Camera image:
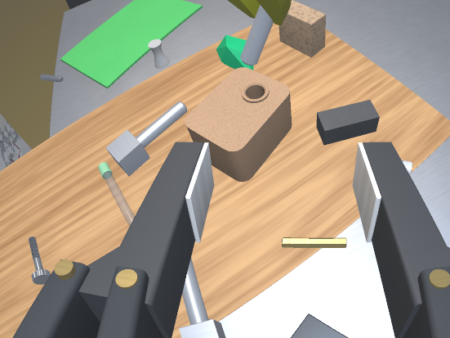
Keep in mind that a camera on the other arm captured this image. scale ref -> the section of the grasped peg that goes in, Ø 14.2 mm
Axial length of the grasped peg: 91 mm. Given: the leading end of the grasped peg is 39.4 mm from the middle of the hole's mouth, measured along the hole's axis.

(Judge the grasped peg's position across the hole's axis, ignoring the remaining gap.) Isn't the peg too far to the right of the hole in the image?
No
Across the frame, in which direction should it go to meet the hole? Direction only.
right
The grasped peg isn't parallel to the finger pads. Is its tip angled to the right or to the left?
left
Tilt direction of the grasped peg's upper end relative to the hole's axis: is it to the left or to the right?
right
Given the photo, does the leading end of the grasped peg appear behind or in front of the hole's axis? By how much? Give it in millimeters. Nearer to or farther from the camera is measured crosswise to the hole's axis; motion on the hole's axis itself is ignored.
in front, 5.8 mm
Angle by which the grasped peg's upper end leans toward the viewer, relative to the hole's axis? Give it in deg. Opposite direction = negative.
-11.2
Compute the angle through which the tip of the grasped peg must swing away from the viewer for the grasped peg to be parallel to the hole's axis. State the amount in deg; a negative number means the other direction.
11.2
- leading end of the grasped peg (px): x=248, y=62
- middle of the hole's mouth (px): x=254, y=90
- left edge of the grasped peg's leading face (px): x=242, y=60
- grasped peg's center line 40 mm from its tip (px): x=265, y=17
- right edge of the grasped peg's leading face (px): x=254, y=63
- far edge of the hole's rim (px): x=253, y=84
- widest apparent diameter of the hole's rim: 19 px
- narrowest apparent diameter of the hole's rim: 14 px
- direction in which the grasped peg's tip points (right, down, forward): [-0.37, 0.76, 0.54]
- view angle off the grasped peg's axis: 63.7°
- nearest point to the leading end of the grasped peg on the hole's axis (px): x=249, y=57
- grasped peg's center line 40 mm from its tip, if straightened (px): x=241, y=20
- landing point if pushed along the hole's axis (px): x=253, y=95
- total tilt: 29.0°
